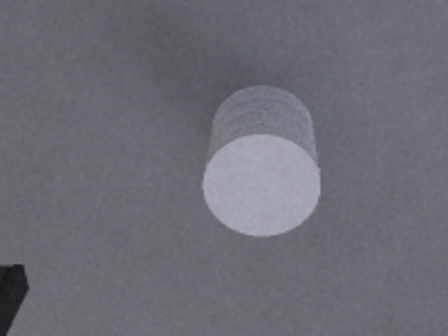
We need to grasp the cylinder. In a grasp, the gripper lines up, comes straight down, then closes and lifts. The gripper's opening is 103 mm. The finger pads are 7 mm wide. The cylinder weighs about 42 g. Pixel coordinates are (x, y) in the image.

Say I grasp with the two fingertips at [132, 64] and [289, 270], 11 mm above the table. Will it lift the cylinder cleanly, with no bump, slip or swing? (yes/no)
no
